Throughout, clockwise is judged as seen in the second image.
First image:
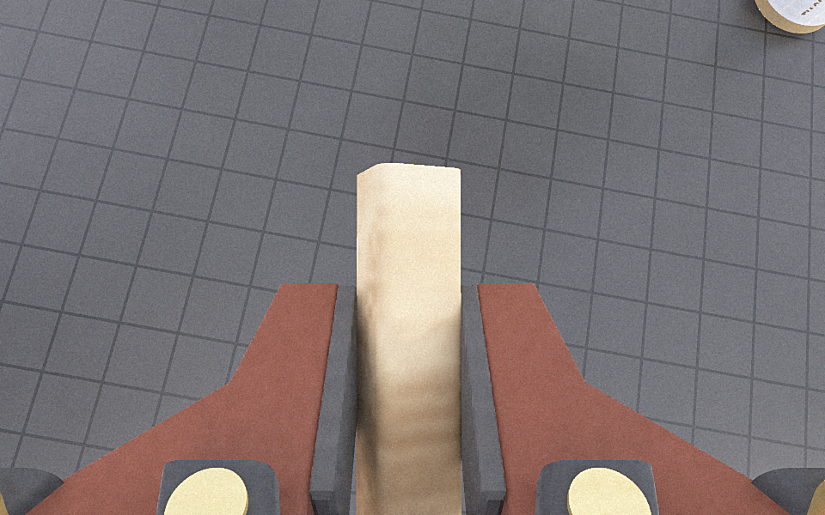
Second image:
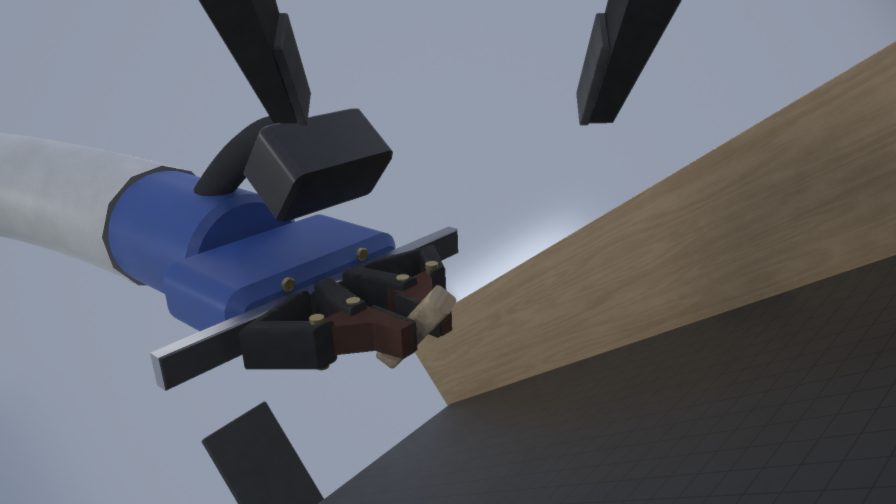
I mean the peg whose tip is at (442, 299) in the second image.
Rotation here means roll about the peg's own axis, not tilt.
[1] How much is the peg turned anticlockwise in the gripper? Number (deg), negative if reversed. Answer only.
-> 23
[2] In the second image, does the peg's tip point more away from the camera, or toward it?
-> Toward
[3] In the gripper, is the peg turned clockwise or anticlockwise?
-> Anticlockwise
